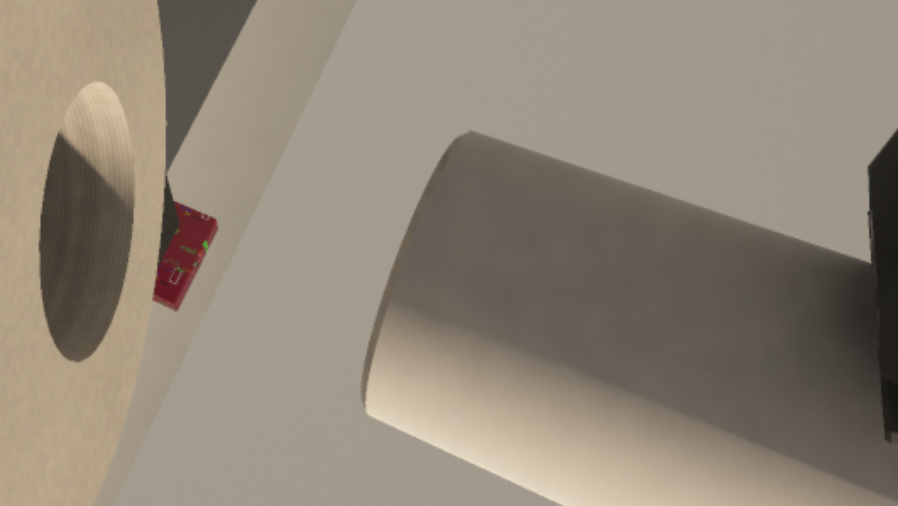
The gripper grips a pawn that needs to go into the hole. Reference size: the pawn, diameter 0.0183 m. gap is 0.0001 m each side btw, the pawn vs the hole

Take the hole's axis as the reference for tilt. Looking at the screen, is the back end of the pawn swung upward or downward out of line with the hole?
downward
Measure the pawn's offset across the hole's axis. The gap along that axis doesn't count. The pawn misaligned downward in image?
Yes
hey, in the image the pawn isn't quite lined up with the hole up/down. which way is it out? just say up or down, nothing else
down
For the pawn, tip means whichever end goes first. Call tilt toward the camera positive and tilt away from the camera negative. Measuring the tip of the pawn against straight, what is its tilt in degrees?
-4°
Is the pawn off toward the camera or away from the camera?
away from the camera
